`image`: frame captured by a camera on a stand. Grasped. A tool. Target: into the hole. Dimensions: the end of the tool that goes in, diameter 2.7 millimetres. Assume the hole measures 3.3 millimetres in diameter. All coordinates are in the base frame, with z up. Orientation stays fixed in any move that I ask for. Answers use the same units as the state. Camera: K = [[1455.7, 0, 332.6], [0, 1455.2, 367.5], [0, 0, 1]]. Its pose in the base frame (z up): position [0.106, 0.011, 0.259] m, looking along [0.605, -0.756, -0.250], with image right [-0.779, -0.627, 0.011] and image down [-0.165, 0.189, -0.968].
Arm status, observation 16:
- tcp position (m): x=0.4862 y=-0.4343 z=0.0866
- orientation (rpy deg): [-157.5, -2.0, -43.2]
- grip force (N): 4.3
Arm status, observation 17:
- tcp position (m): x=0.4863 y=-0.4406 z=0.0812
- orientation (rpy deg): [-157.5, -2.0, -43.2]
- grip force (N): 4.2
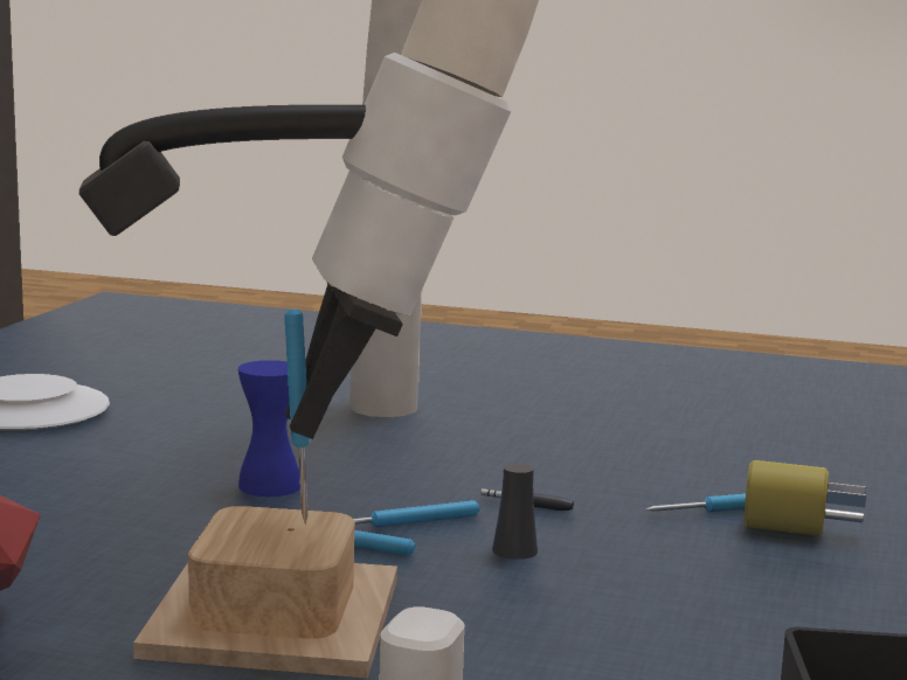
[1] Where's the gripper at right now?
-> x=0.4863 y=-0.4406 z=0.0812

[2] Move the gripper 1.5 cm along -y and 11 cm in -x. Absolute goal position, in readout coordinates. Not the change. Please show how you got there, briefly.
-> Now at x=0.4863 y=-0.4406 z=0.0812
Move by x=-0.1100 y=-0.0150 z=0.0000
x: 0.4863 - 0.1100 = 0.3763
y: -0.4406 - 0.0150 = -0.4556
z: 0.0812 + 0.0000 = 0.0812
=> x=0.3763 y=-0.4556 z=0.0812

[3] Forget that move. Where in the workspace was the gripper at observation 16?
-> x=0.4862 y=-0.4343 z=0.0866
